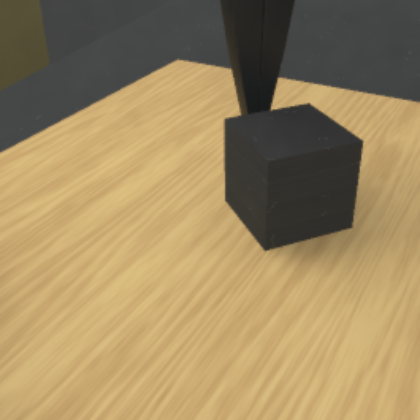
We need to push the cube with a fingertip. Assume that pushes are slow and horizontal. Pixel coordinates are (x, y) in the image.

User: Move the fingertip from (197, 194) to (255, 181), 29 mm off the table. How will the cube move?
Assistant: It slides along with almost no turn.
